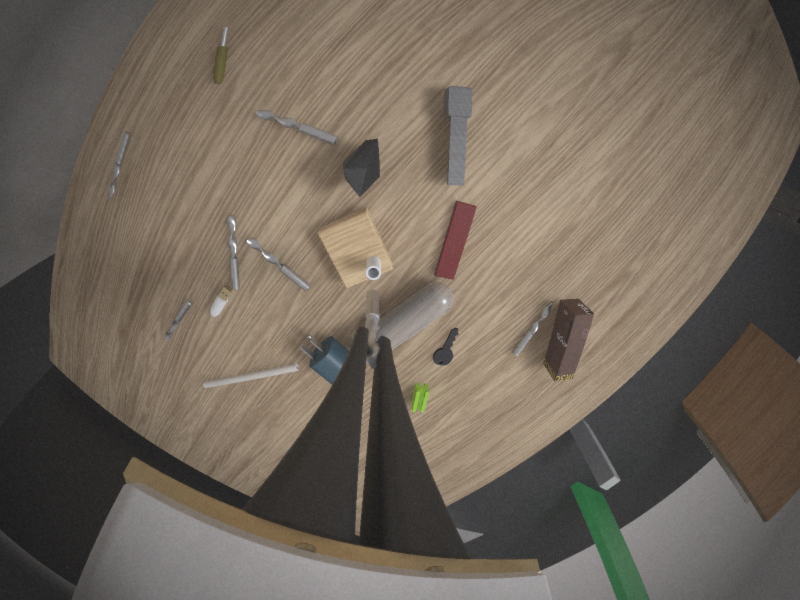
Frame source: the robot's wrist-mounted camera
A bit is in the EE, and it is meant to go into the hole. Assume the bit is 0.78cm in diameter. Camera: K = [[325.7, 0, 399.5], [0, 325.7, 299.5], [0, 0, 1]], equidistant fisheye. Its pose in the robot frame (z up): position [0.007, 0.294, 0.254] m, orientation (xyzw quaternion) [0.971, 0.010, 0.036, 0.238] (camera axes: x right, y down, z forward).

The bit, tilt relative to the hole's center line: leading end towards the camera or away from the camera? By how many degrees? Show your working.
If it were straight, the bit would be seen about 27° from end-on
It's seen about 28° from end-on
Its rear end leans 28 - 27 = 1° away from the camera, so its leading end points towards the camera
Final answer: Towards, 1°
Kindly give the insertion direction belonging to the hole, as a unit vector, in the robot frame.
[0.00, 0.00, -1.00]
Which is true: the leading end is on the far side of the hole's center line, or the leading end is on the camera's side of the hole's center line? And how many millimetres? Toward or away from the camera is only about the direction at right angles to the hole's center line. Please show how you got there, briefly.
Leading end at (372, 294), hole at (373, 273)
Gap along the axis ≈ 33.0 mm
Pushed straight in, it lands at (372, 273)
Its miss has a component of 0.8 px away from the camera
Scale that way ≈ 1.28 px/mm
Offset = 0.8 / 1.28 = 0.6 mm
Final answer: Far side, 0.6 mm
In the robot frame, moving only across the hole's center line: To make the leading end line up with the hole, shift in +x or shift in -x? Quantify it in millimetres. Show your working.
Move right ≈ 0.3 mm, along [1.00, -0.02, 0.00]
Move away from the camera ≈ -0.6 mm, along [-0.02, -1.00, 0.00]
x: 0.3 × 1.0 + -0.6 × -0.02 = 0.3 mm
Final answer: +x, 0.3 mm
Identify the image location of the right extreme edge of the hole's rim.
(378, 273)
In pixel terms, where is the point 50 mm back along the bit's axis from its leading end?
(372, 341)
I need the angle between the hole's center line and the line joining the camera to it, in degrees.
23°
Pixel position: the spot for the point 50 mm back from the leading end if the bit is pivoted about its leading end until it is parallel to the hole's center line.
(371, 339)
